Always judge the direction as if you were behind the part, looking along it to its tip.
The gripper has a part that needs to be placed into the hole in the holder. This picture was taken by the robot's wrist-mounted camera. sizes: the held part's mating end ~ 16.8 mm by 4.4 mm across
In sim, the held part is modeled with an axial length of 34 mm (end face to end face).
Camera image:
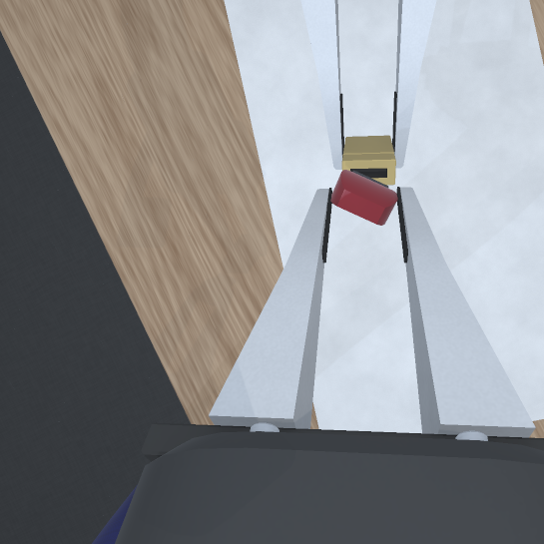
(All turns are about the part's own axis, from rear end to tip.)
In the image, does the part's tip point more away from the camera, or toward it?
Away

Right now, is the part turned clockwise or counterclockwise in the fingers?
Clockwise
